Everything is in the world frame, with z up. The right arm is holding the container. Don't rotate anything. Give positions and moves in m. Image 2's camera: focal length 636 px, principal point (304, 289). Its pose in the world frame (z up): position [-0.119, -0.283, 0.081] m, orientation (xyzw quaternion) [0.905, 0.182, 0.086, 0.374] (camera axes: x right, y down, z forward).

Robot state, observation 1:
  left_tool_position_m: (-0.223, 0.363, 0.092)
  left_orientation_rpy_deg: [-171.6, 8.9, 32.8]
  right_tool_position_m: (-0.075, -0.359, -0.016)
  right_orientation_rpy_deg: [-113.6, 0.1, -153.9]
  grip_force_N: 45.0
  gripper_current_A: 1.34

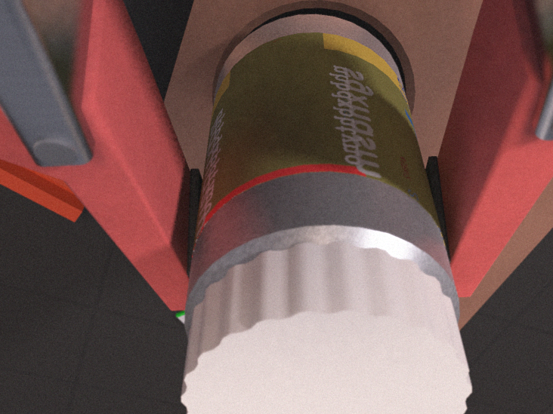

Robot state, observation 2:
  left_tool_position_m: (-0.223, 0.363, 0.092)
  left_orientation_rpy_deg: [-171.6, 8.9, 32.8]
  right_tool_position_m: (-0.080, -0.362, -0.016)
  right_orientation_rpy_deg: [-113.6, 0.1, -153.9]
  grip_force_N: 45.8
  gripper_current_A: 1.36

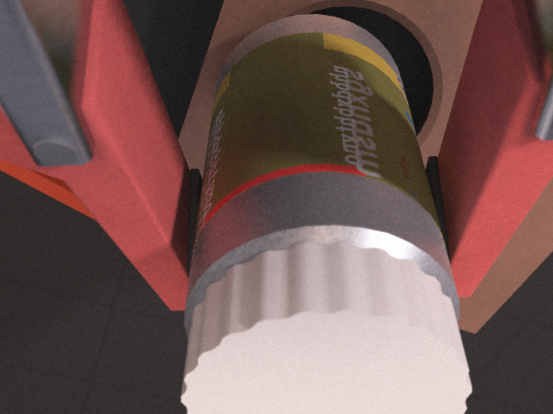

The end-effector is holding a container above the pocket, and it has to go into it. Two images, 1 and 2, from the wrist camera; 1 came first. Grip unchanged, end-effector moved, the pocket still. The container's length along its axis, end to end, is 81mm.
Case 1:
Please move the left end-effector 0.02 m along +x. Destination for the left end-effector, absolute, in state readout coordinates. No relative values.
(-0.203, 0.363, 0.092)

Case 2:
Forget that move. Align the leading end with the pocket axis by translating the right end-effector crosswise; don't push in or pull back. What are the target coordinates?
(-0.072, -0.361, -0.016)

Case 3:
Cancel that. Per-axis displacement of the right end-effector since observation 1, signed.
(-0.005, -0.003, 0.000)
